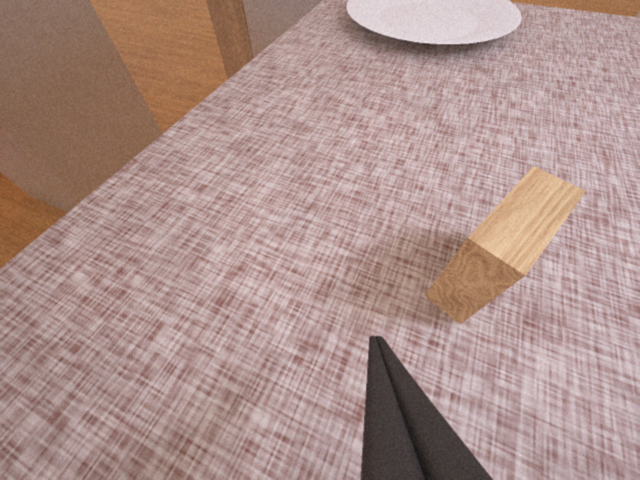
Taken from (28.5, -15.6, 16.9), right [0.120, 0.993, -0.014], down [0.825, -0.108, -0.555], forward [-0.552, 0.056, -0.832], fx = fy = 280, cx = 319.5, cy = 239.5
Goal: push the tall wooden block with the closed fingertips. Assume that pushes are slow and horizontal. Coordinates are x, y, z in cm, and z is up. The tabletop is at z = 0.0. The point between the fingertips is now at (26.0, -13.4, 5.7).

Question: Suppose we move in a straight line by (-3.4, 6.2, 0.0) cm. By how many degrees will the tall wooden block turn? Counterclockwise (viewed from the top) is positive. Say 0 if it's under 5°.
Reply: 0
